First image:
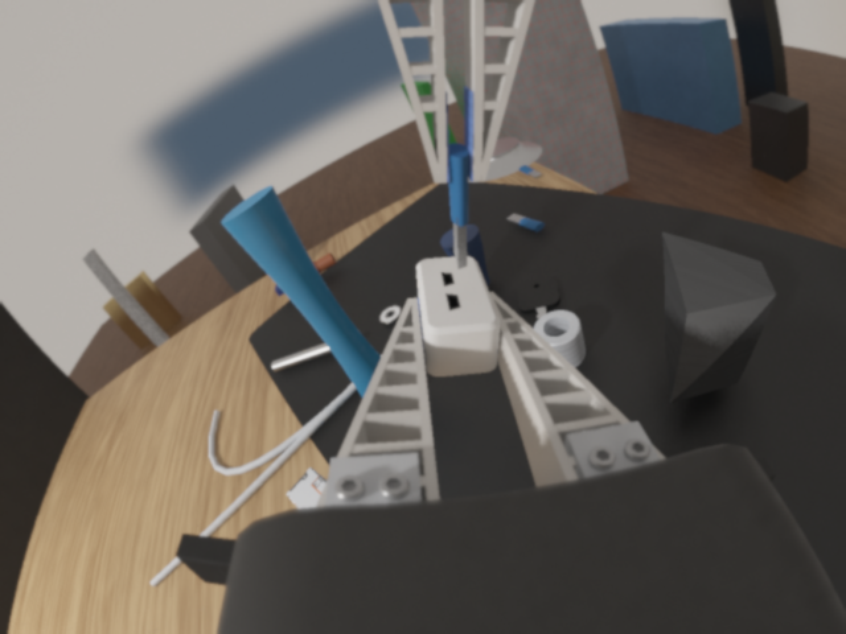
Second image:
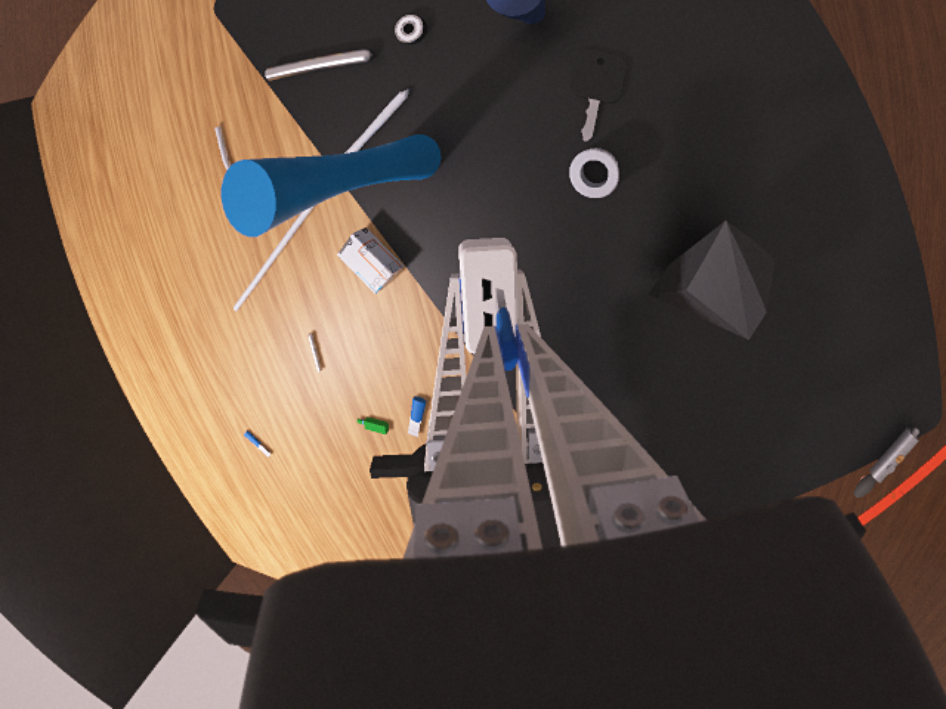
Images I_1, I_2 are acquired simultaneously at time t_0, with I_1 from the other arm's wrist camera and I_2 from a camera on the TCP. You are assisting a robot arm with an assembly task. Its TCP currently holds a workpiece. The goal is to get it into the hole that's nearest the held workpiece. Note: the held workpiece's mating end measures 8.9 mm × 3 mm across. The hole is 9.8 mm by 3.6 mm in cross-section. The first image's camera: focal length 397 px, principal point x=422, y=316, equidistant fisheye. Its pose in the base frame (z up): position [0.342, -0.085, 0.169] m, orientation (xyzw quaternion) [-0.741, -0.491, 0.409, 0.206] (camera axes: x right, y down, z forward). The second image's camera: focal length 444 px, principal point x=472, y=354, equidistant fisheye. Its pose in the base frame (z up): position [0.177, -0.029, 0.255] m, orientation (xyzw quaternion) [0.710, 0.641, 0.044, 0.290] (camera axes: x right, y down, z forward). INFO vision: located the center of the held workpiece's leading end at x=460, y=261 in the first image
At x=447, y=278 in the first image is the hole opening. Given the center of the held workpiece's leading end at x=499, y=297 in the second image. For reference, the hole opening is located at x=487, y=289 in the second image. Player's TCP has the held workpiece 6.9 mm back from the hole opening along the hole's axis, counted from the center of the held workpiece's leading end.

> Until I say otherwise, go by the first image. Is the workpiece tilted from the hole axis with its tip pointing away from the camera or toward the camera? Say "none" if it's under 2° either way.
away
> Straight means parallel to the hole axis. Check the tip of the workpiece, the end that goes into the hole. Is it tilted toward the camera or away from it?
Away from it
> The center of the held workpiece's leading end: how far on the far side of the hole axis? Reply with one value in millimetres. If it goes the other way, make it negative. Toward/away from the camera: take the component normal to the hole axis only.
-0.7
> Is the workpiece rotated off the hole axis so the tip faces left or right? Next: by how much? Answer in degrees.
right, 1°
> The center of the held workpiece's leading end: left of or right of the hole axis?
right
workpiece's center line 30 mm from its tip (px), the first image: x=458, y=176
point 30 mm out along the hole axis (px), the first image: x=445, y=192
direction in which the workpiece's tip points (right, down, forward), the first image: [0.08, 0.71, 0.70]
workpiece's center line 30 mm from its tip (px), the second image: x=506, y=341
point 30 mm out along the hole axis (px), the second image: x=494, y=316
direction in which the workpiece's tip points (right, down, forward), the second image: [-0.02, -0.58, 0.82]
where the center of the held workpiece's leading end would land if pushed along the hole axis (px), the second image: x=497, y=292
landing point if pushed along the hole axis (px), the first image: x=460, y=279
